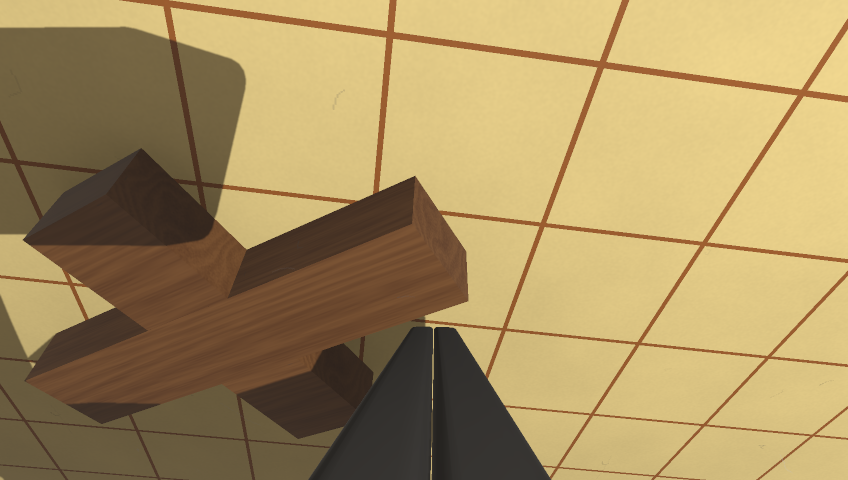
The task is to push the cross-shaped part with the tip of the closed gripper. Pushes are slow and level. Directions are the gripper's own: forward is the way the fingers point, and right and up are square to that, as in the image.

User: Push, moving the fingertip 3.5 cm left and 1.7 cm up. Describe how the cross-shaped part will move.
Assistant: It slides, and turns counterclockwise by about 25° (seen from above).
